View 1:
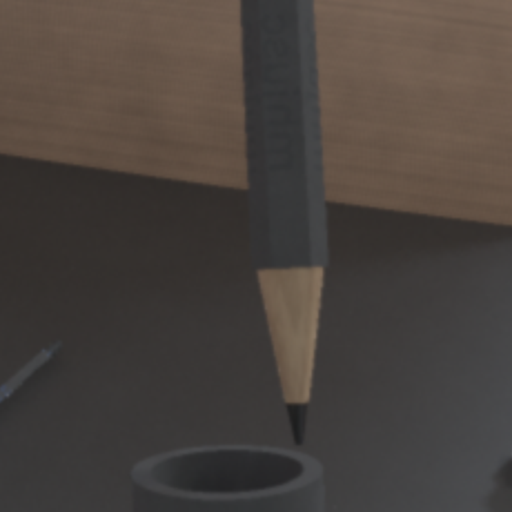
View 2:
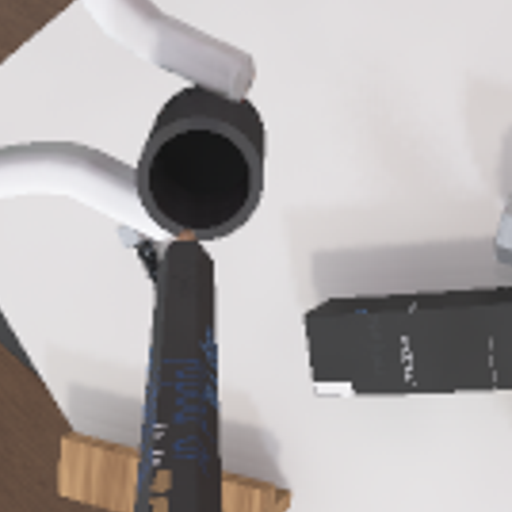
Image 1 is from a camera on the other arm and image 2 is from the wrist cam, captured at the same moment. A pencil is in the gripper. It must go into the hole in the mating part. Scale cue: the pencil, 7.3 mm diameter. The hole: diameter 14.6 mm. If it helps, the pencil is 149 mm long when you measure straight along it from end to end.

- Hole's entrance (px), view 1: (226, 469)
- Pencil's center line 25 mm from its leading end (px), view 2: (185, 281)
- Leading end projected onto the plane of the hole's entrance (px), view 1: (299, 464)
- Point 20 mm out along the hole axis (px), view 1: (220, 261)
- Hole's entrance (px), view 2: (199, 179)
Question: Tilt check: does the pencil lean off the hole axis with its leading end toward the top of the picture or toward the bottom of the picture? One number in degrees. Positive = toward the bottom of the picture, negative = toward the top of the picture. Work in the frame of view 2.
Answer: 0
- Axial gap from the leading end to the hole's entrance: 2.0 mm
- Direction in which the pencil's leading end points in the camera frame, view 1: [0.05, 0.99, -0.13]
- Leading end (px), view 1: (299, 444)
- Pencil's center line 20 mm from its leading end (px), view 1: (288, 238)
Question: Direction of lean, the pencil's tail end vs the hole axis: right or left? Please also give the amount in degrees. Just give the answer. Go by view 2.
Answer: Right, 3°
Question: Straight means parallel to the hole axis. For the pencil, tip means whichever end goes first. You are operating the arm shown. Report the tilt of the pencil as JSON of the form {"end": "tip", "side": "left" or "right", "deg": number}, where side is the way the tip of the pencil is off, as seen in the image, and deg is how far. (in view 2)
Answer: {"end": "tip", "side": "left", "deg": 3}
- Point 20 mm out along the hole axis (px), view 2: (191, 215)
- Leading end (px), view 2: (187, 229)
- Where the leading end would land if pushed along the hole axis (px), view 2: (188, 226)
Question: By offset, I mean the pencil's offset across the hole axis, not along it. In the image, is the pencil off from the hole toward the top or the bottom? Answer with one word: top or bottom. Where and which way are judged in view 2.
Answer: bottom
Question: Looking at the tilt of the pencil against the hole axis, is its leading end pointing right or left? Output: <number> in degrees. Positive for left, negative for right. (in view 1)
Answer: -1
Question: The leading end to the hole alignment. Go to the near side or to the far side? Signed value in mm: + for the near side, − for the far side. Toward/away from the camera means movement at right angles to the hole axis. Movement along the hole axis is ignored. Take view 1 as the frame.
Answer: 1.3
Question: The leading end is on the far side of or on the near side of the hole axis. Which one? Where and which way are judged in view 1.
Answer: Far side
